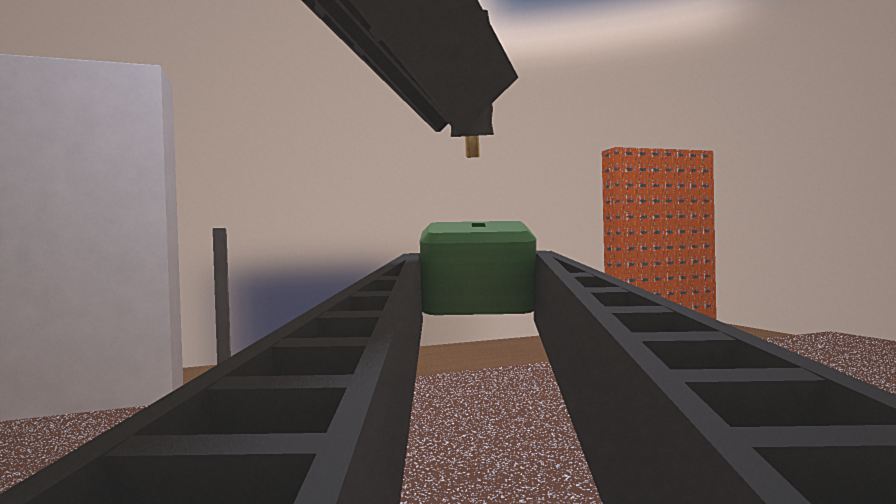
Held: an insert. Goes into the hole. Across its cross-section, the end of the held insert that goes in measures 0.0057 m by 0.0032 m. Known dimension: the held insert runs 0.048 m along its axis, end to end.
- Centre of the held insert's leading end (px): (472, 156)
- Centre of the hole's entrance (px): (478, 224)
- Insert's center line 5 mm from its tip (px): (471, 135)
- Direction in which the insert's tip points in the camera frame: [0.06, 0.97, 0.23]
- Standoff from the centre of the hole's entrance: 16.8 mm
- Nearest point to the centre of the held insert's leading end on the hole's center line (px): (478, 156)
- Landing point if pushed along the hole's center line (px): (473, 225)
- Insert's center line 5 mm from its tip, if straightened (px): (472, 135)
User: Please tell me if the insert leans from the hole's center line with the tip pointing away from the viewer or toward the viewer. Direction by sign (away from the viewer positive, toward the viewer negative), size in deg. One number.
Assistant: 0
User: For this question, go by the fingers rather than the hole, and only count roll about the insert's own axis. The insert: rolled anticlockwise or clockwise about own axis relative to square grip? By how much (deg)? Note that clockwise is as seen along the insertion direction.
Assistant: 17° clockwise
